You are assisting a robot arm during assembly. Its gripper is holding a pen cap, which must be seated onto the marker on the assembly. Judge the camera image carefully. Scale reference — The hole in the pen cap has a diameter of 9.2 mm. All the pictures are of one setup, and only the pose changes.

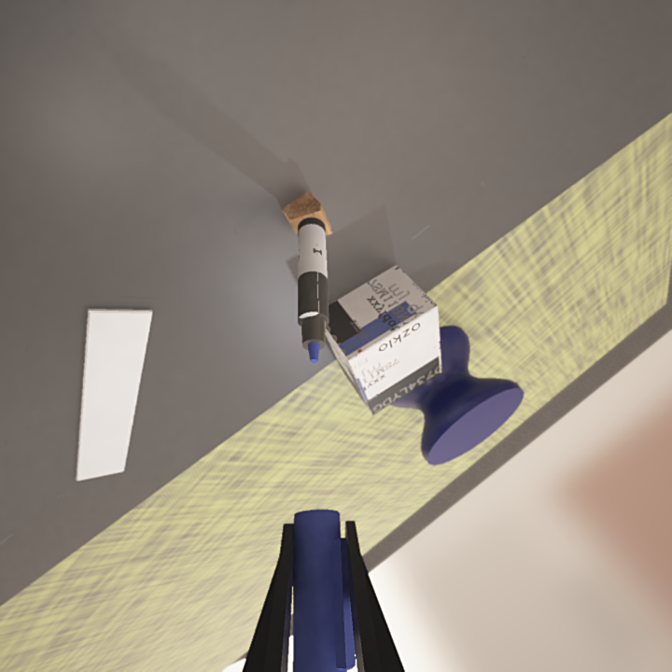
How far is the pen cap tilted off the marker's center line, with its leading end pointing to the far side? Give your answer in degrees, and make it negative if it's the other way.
0
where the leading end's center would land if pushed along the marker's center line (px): (314, 361)

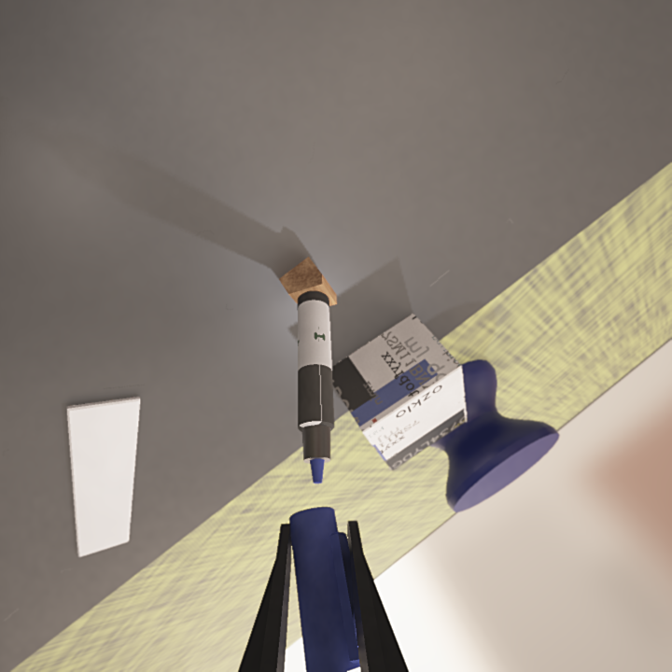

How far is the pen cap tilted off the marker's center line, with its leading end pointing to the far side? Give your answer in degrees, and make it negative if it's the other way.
5
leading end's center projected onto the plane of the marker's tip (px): (311, 483)

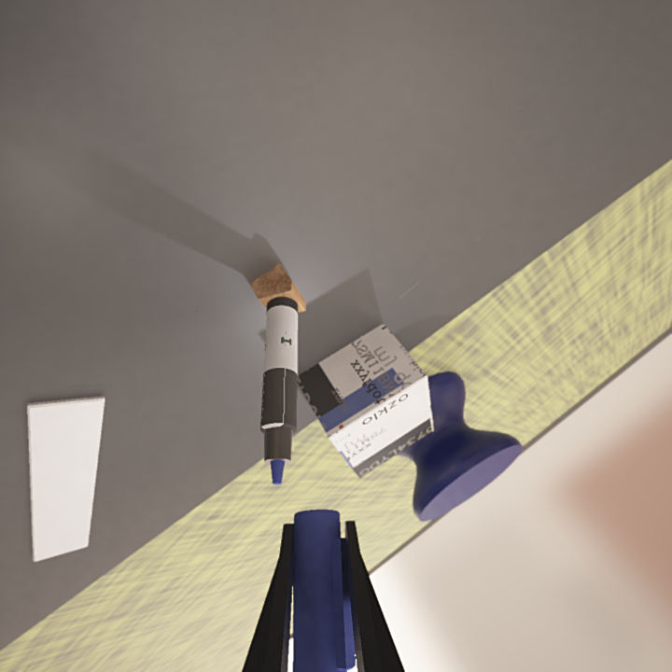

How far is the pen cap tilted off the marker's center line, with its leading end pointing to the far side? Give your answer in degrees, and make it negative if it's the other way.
0
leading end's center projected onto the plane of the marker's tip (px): (316, 479)

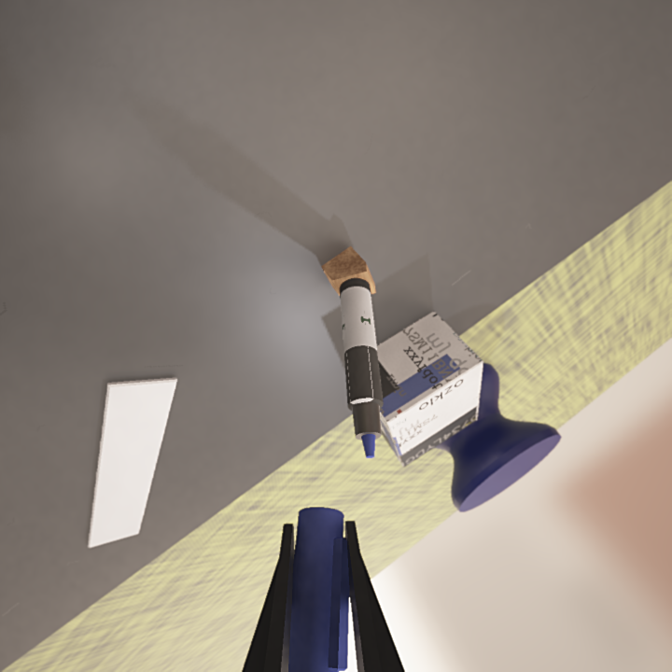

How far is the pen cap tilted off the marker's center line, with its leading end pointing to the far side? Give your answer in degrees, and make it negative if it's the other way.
5
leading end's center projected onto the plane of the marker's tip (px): (320, 459)

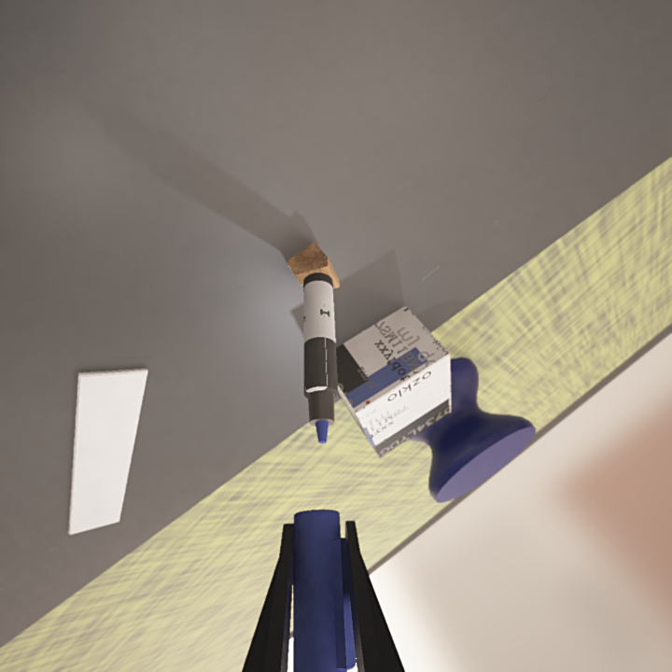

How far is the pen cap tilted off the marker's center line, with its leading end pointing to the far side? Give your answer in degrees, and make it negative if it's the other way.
0
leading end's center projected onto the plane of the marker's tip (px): (315, 438)

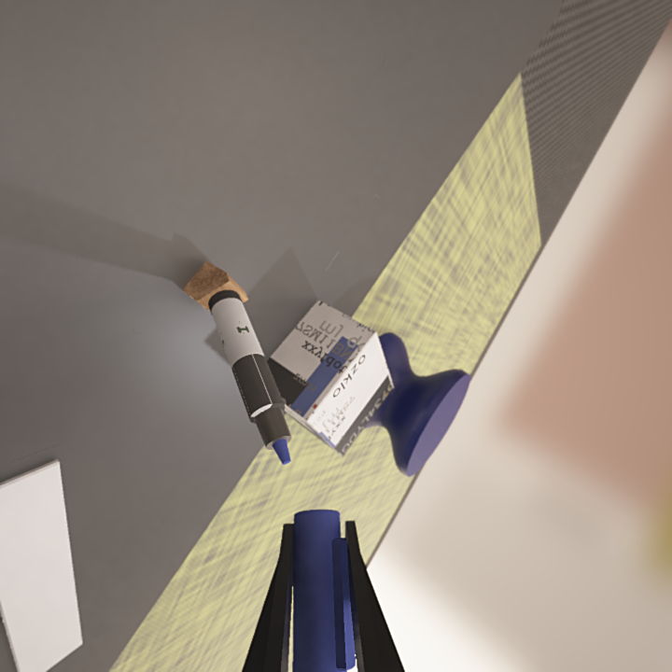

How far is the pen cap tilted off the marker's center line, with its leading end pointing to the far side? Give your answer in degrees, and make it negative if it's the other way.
-1
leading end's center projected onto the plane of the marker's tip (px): (296, 462)

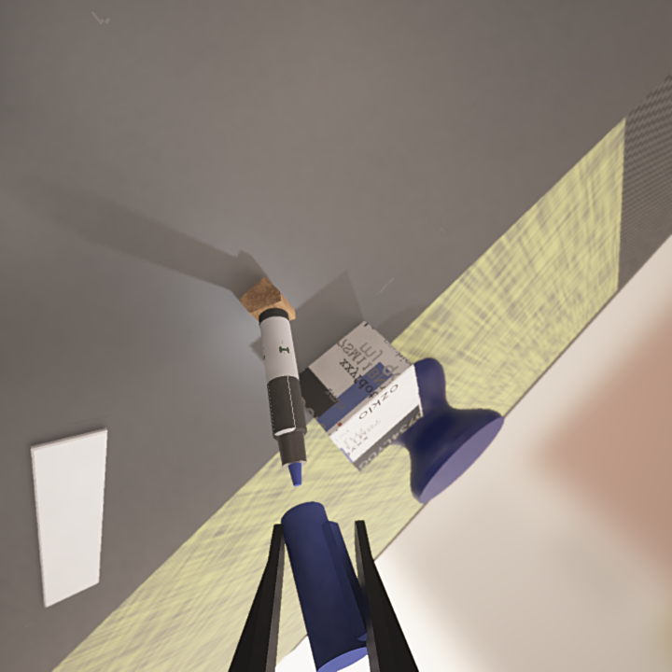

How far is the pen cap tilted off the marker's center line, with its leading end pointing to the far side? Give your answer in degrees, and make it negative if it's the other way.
18
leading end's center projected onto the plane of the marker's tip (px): (297, 478)

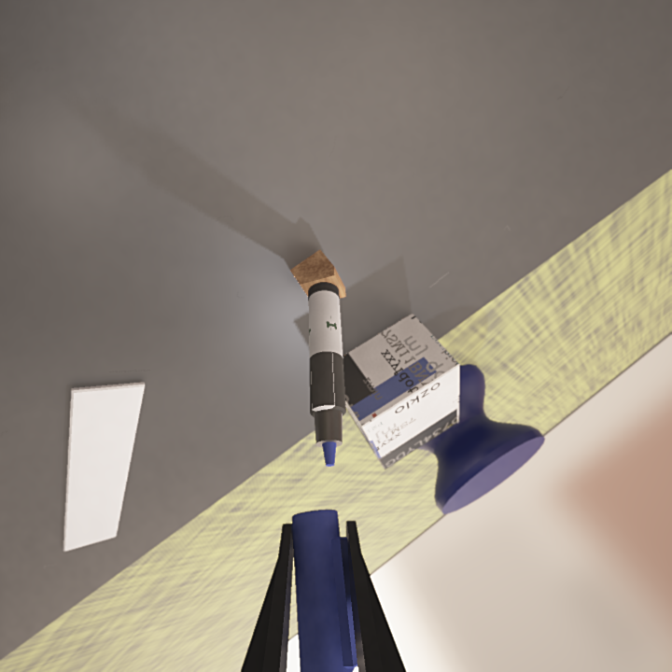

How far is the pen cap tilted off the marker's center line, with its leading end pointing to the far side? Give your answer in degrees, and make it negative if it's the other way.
-2
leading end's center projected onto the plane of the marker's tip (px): (314, 466)
